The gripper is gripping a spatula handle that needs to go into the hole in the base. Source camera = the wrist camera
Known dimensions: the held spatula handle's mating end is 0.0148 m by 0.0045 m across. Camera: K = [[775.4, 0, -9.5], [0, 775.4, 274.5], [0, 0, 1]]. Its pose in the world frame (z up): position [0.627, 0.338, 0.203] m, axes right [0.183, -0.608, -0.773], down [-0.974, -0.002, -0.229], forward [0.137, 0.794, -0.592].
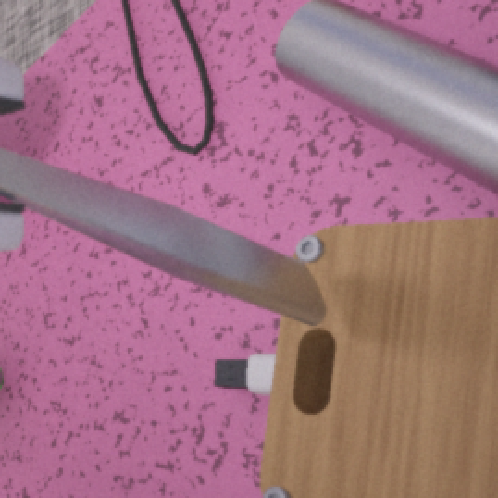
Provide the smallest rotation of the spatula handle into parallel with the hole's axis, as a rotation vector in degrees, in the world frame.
[0, 0, 0]
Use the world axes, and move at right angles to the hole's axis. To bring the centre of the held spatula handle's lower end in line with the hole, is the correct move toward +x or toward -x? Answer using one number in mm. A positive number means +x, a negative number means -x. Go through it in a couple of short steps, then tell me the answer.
Move toward the bottom of the picture ≈ 15.0 mm, along [-0.97, 0.25, 0.00]
Move away from the viewer ≈ -1.1 mm, along [0.25, 0.97, 0.00]
x: 15.0 × -0.97 + -1.1 × 0.25 = -14.8 mm
So: -14.8
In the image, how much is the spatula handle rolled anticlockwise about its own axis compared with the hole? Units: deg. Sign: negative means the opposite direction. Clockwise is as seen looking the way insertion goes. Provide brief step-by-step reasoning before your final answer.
Across its leading end, its midline runs from (310, 300) to (321, 294)
Matched to the hole, that would run from (309, 297) to (322, 297)
So it's rolled about 28° anticlockwise
So: 28
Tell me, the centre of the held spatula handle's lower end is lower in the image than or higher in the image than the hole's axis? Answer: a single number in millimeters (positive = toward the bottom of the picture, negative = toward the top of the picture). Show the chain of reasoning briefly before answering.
Leading end at (315, 297), hole at (313, 371)
Gap along the axis ≈ 7.4 mm
Pushed straight in, it lands at (333, 304)
Its miss has a component of 69.5 px toward the top of the picture
Scale that way ≈ 4.64 px/mm
Offset = 69.5 / 4.64 = 15.0 mm
So: -15.0
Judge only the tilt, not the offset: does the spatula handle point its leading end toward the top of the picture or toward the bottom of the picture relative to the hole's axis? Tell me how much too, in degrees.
0°
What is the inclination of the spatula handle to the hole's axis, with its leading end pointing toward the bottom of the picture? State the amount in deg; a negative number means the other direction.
0
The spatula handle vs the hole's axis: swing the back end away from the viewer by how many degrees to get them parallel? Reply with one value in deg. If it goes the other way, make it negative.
0
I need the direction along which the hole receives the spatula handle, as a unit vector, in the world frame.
[0.00, 0.00, -1.00]
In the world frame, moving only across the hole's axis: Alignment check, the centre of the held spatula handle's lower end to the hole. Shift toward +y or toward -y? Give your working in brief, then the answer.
Move toward the bottom of the picture ≈ 15.0 mm, along [-0.97, 0.25, 0.00]
Move away from the viewer ≈ -1.1 mm, along [0.25, 0.97, 0.00]
y: 15.0 × 0.25 + -1.1 × 0.97 = 2.7 mm
So: +y
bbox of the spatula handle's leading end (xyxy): [305, 278, 327, 316]
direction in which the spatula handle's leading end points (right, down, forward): [0.77, 0.23, 0.60]
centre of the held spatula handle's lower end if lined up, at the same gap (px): (295, 365)
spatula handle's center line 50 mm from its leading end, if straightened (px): (163, 235)
